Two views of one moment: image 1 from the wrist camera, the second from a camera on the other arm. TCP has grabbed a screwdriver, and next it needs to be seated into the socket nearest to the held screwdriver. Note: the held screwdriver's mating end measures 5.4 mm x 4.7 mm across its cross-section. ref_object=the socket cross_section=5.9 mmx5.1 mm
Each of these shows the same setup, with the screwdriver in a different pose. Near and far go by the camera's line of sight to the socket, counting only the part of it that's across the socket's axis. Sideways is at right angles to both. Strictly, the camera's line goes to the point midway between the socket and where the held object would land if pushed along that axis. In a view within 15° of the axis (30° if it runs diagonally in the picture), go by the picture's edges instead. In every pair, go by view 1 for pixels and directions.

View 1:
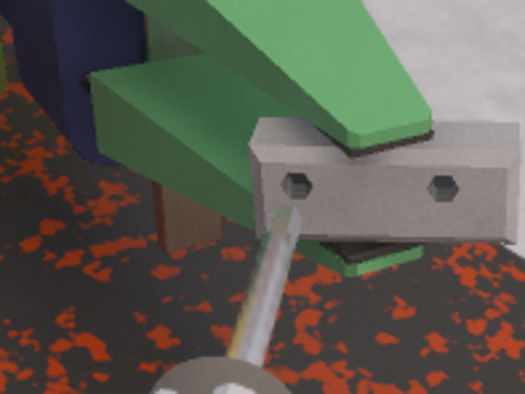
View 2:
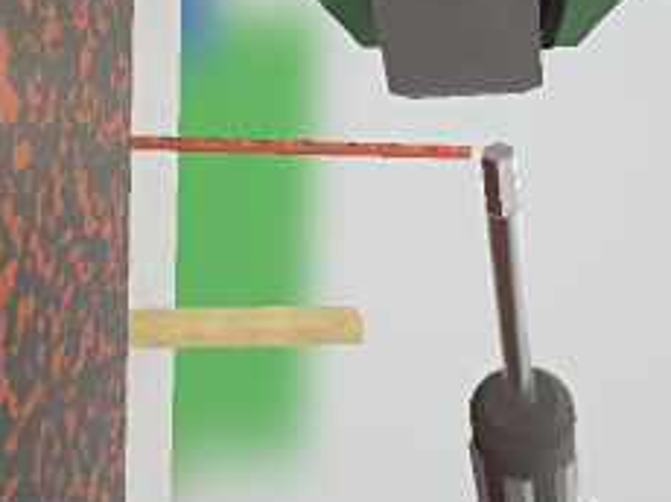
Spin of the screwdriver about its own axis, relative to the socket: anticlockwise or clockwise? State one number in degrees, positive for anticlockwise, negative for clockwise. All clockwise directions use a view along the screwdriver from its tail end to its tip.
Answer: 0

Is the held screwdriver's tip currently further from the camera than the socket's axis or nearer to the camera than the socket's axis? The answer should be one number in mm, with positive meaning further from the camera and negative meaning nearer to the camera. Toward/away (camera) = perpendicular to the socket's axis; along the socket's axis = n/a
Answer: 0.0

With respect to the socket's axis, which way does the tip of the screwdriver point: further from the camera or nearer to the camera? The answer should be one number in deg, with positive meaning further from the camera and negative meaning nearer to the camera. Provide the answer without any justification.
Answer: 0

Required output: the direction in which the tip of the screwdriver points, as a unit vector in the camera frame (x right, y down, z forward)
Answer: [0.00, -0.56, 0.83]

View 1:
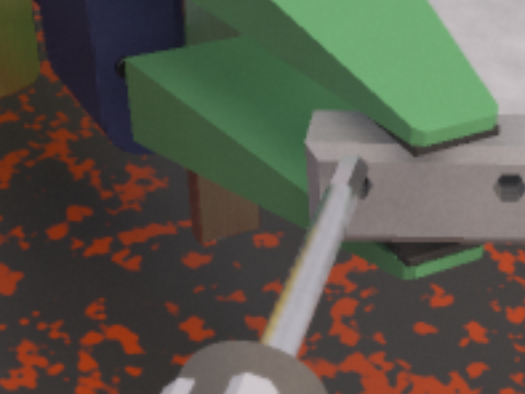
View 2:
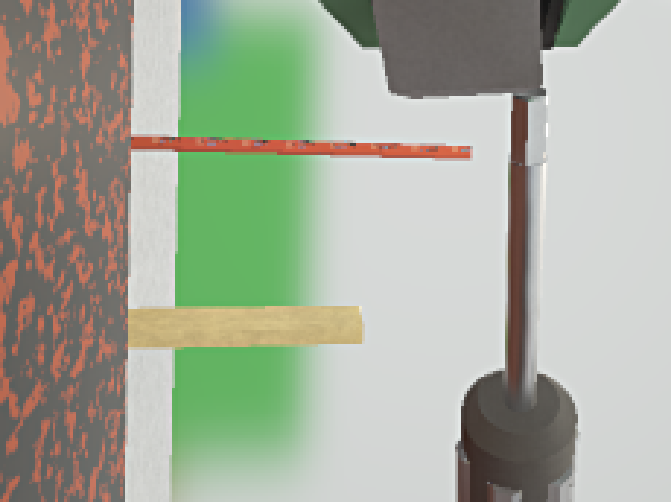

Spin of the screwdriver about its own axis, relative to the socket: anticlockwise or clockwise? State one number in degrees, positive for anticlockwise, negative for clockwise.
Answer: 5

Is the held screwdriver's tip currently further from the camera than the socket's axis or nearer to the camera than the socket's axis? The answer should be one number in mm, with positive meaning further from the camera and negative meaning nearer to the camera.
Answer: -4.9

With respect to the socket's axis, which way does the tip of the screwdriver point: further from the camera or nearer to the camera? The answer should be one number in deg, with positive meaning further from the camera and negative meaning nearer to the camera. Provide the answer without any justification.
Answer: -6

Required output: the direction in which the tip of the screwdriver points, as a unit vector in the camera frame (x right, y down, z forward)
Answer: [0.13, -0.64, 0.76]

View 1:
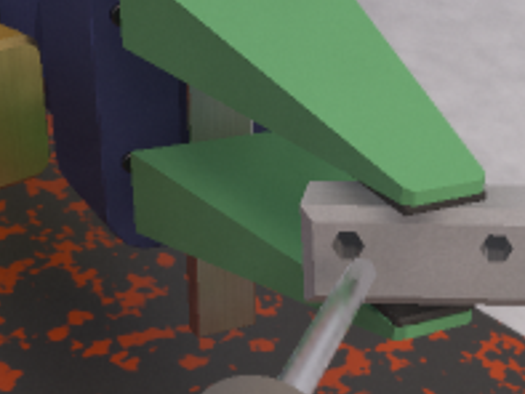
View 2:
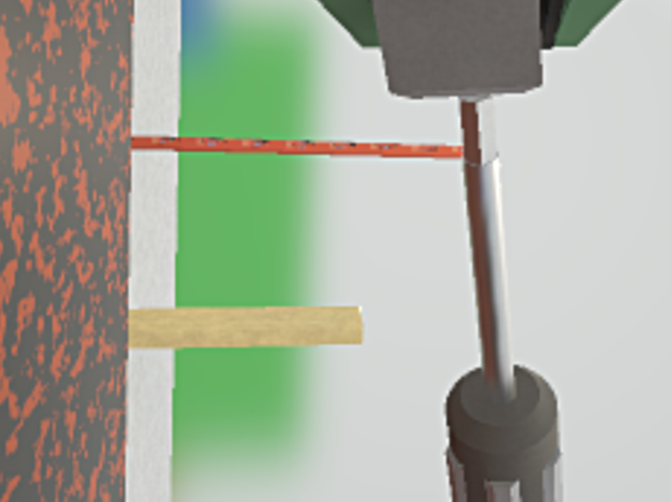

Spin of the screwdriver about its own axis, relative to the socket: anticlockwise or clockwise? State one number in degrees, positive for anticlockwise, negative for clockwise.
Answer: -8

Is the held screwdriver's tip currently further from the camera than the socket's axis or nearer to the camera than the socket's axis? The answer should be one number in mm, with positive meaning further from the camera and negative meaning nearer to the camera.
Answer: 1.8

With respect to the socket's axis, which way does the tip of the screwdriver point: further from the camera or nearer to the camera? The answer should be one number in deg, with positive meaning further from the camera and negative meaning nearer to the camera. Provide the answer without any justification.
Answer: -2

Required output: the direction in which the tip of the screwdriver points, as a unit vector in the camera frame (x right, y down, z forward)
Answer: [0.13, -0.47, 0.87]

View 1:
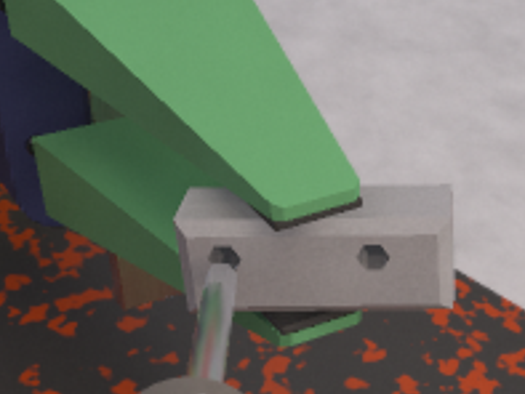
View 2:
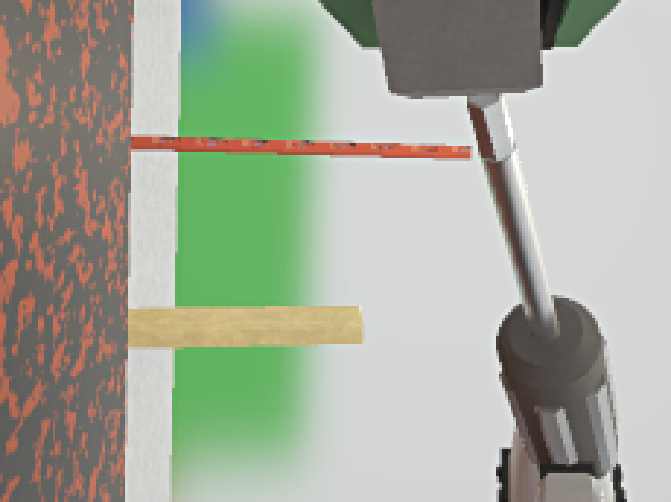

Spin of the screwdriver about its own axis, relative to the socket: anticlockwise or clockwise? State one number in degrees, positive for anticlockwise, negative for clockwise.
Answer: 0

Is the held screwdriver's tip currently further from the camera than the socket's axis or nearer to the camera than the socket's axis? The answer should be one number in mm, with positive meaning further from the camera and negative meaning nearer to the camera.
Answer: 1.1

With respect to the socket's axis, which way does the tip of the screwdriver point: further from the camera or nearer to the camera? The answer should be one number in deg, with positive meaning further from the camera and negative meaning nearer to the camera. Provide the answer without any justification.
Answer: 9

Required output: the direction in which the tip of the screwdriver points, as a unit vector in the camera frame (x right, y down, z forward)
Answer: [-0.13, -0.46, 0.88]
